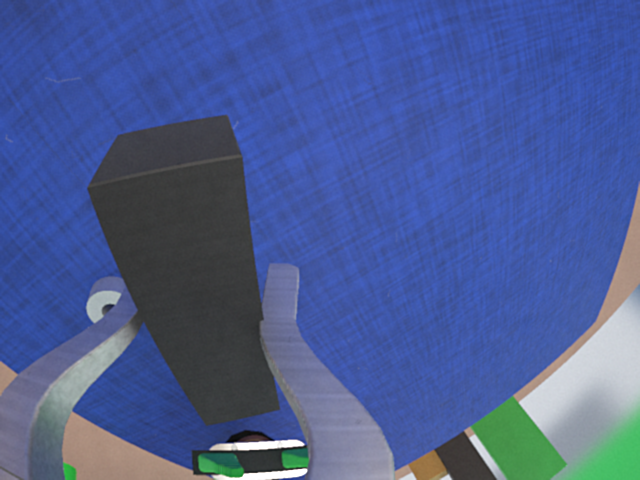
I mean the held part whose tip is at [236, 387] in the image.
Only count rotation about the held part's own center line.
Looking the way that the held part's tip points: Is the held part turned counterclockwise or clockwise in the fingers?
counterclockwise
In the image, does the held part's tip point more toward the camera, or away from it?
away
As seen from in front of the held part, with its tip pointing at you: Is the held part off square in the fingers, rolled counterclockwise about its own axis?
no
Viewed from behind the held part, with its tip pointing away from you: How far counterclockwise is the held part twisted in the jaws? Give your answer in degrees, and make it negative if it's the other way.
20
